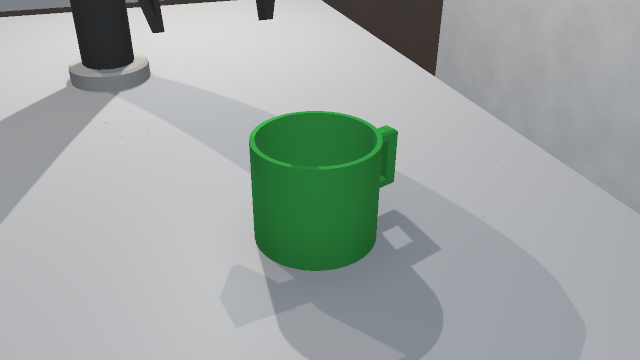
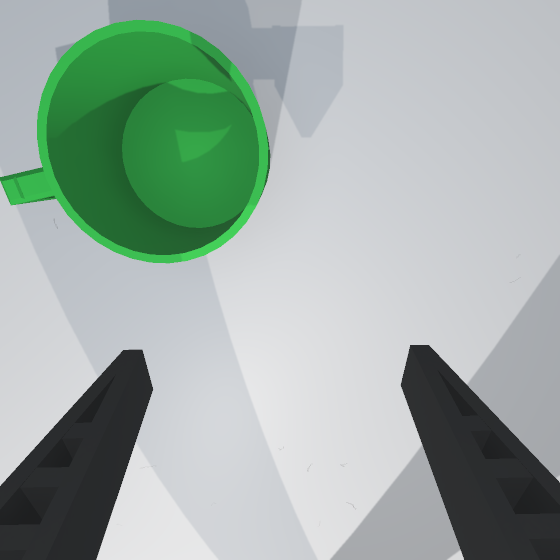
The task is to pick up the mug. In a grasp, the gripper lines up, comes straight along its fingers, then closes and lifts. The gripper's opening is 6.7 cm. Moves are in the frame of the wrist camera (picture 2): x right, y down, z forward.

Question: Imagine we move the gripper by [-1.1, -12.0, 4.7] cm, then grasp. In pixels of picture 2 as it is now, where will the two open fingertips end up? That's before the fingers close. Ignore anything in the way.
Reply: [162, 30] and [335, 29]

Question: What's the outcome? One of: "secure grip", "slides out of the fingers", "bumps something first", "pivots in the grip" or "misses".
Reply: bumps something first

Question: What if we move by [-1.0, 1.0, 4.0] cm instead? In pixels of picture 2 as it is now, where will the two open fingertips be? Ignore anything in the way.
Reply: [159, 370] and [341, 367]

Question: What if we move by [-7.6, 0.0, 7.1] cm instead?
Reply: [36, 331] and [184, 329]

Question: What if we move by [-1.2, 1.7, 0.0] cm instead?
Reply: [101, 434] and [359, 429]

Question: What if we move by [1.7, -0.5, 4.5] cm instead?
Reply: [235, 327] and [410, 324]
